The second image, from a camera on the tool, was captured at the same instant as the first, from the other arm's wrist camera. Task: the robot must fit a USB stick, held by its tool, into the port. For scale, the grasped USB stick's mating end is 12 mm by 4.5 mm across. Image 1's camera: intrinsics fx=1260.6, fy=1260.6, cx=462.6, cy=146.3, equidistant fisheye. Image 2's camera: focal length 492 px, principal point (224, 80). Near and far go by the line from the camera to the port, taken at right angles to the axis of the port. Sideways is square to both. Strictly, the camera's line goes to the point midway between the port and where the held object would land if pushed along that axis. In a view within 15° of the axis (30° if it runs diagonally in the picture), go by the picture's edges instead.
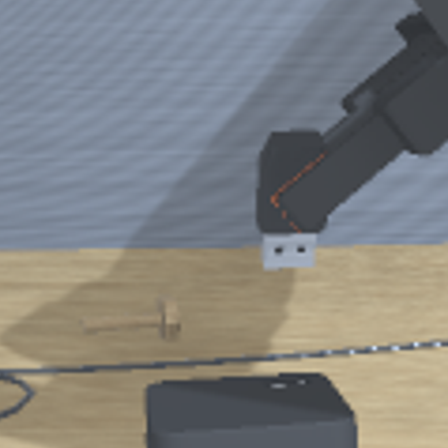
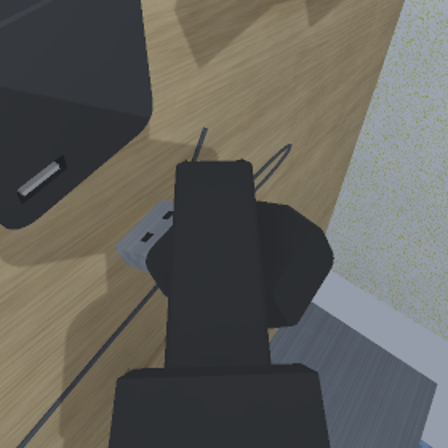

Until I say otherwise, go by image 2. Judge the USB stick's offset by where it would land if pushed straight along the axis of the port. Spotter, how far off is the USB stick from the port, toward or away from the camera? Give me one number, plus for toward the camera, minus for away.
+8.5 mm

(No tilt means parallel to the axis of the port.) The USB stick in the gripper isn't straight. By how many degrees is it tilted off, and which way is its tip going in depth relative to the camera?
30°, tip away from the camera

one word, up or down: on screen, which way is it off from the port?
up

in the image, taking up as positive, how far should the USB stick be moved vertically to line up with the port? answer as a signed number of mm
-3.2 mm

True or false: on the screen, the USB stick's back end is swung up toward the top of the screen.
True

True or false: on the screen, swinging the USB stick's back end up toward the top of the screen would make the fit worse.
True

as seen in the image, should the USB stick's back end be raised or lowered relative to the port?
it should be lowered.
